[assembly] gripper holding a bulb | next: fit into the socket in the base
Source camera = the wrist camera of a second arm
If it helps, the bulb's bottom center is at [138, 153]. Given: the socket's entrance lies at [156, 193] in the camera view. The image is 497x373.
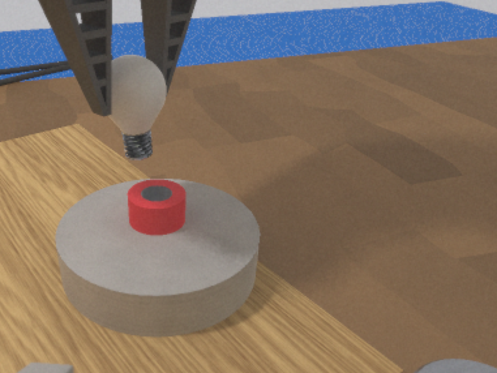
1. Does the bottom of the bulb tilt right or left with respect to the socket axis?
Right

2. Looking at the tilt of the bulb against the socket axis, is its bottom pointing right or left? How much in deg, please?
Right, 3°

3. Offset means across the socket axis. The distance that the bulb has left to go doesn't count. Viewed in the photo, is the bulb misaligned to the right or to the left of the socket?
Left

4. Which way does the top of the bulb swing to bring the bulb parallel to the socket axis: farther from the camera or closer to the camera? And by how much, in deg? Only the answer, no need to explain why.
Farther, 3°

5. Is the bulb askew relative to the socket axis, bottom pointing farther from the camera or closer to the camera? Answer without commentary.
Farther

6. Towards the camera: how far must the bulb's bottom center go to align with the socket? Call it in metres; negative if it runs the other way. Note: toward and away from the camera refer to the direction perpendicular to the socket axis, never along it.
0.013

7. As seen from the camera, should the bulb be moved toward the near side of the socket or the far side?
near
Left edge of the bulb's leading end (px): [125, 155]
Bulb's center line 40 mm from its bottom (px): [129, 73]
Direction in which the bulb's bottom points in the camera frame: [0.06, 0.79, 0.61]
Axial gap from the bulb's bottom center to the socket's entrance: 0.015 m
